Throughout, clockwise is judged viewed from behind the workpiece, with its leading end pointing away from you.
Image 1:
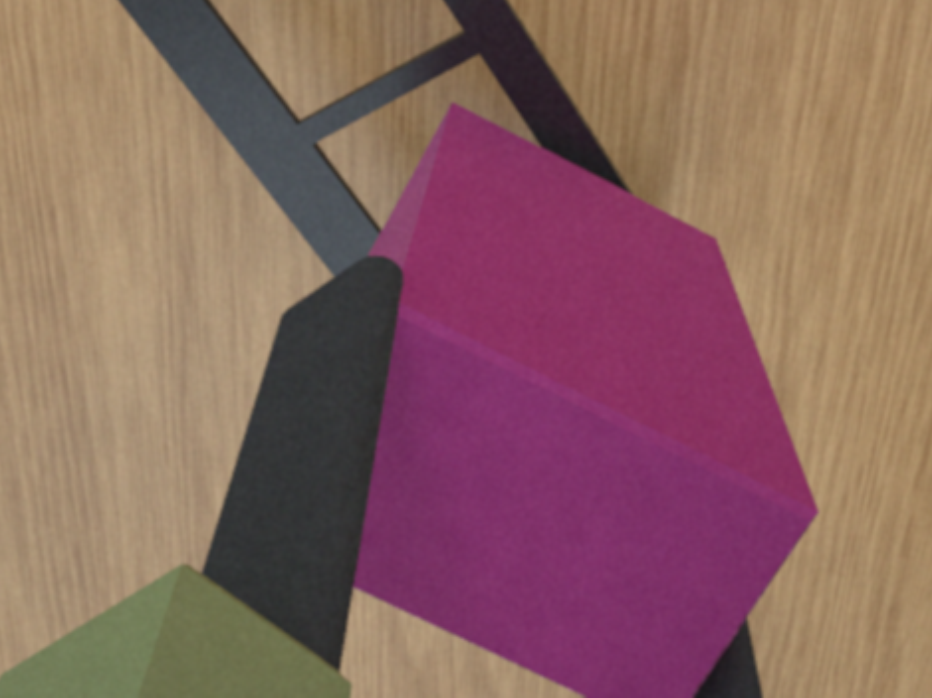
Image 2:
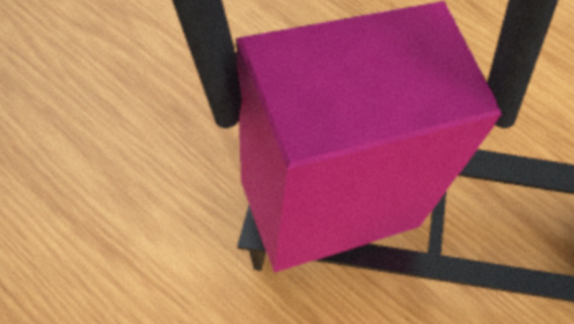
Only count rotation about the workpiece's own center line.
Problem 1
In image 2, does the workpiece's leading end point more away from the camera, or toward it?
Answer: away
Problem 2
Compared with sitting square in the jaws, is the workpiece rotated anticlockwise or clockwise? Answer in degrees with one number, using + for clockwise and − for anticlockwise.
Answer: -22
